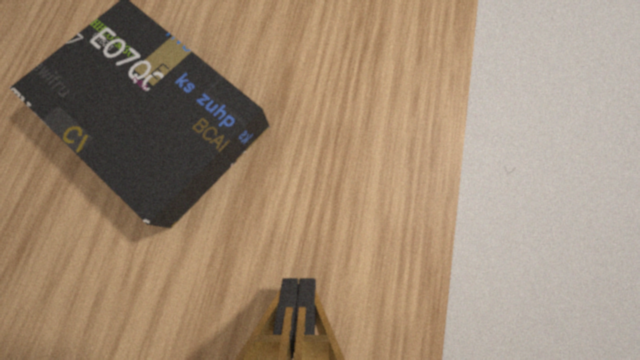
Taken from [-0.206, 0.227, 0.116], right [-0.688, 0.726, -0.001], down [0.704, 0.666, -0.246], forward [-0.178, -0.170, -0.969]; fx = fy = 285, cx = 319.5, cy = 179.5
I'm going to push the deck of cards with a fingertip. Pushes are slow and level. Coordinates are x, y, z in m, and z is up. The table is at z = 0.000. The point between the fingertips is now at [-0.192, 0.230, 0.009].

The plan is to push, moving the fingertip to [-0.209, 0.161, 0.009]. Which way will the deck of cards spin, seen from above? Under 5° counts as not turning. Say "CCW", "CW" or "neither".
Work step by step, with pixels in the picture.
The push goes from [299, 287] to [205, 130].
In the picture, it goes mostly up.
The center of mass is at [147, 108].
The push's line passes right of the center of mass.
Pushing up, right of the center of mass, turns it counterclockwise.
Answer: CCW
